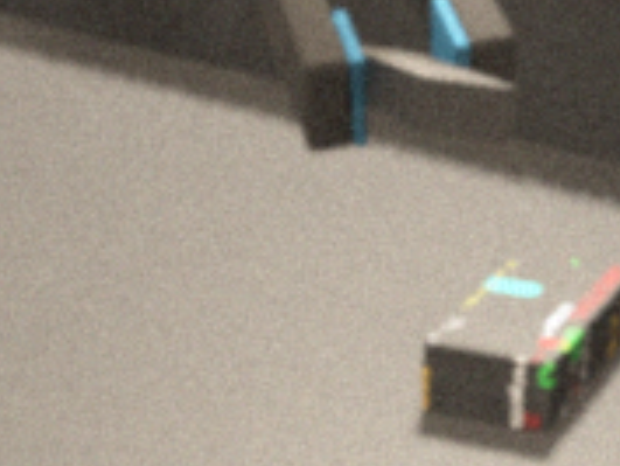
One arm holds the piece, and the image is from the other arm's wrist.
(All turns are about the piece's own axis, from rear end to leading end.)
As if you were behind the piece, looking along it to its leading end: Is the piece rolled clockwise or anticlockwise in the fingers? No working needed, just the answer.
anticlockwise

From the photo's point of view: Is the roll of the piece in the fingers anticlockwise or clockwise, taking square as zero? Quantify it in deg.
clockwise, 15°

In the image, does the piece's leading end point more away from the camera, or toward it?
toward
